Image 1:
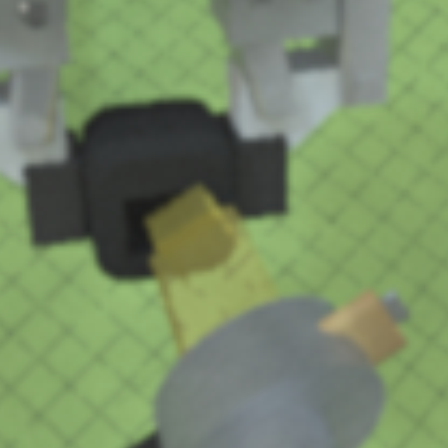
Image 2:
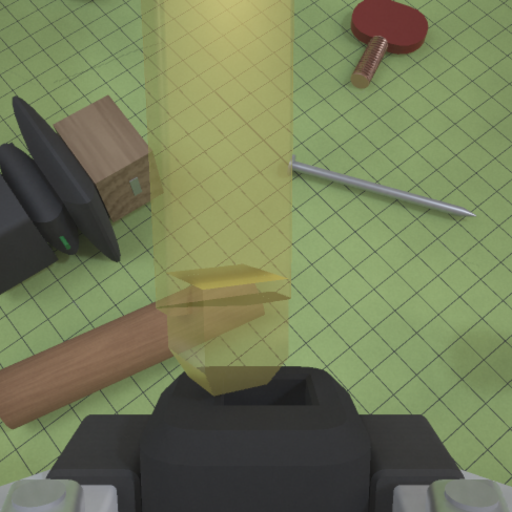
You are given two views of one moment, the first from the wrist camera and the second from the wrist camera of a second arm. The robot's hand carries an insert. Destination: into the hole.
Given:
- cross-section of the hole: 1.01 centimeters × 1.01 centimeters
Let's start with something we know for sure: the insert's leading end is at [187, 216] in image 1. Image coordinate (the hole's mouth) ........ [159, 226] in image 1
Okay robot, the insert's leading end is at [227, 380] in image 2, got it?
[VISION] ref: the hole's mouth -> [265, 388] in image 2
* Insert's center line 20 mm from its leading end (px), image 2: [223, 197]
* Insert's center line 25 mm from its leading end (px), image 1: [218, 295]

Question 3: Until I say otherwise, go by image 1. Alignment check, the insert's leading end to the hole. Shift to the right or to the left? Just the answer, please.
Left

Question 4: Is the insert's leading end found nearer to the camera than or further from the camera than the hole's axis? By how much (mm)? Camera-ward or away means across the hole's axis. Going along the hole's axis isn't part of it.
1.2 mm nearer

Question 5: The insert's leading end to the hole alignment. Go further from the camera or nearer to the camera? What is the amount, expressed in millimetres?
1.2 mm further
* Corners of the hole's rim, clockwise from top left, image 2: [223, 374], [305, 374], [313, 403], [218, 403]
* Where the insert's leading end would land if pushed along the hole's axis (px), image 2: [227, 394]
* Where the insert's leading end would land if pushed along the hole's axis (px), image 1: [185, 210]
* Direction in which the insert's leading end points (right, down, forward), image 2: [0.01, 0.97, 0.26]

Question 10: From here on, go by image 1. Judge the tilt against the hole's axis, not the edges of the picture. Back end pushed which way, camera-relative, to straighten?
Away from the camera.

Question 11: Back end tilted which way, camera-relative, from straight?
Toward the camera.

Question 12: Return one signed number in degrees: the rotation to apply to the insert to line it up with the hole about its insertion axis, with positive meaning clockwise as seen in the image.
29.7

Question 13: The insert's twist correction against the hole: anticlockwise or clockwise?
The twist correction is clockwise.
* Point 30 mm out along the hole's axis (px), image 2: [266, 116]

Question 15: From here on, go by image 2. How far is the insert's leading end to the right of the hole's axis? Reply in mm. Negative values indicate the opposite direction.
-4.3
